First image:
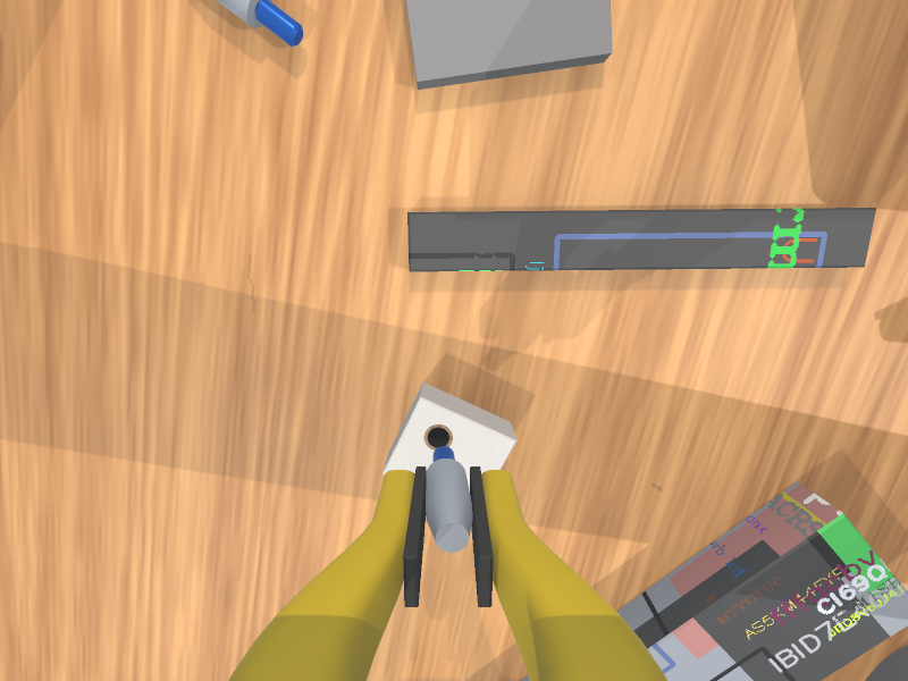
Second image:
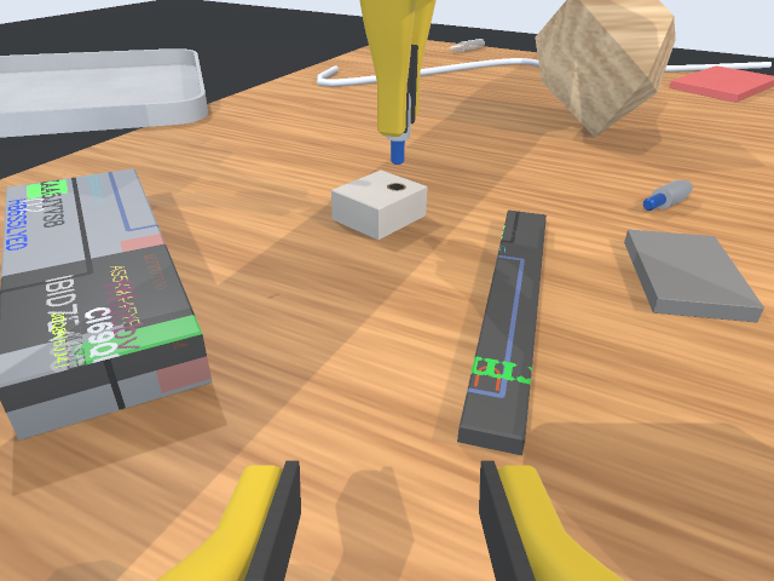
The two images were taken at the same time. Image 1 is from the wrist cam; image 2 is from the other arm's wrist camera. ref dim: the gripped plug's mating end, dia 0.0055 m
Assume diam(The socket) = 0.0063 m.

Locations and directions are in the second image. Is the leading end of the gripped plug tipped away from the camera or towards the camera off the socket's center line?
away
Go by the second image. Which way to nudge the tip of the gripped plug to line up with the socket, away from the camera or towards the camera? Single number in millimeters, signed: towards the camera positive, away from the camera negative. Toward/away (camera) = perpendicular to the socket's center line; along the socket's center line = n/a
-1.6
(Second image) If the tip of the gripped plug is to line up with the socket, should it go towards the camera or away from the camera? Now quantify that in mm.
away, 1.6 mm
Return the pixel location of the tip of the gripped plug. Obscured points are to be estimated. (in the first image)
(443, 454)
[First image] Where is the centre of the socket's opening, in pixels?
(438, 437)
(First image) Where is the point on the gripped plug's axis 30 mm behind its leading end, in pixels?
(451, 530)
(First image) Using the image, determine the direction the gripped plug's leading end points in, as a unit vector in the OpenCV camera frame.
[-0.06, -0.22, 0.97]
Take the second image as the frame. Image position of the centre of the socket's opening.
(396, 186)
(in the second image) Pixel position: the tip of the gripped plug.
(397, 162)
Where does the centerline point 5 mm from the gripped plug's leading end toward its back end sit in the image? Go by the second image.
(397, 150)
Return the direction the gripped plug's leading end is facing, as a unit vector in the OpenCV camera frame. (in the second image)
[0.00, 0.80, 0.60]
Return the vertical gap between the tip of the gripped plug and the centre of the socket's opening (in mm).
11.0 mm
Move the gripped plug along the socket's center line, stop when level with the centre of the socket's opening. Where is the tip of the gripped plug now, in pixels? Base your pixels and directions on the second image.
(396, 188)
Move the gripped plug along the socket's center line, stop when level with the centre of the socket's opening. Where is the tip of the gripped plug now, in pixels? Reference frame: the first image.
(443, 435)
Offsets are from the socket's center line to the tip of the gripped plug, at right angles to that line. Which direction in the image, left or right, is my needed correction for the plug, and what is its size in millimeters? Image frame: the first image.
Left, 1.5 mm
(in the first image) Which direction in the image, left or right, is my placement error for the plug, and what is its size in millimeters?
Right, 1.5 mm
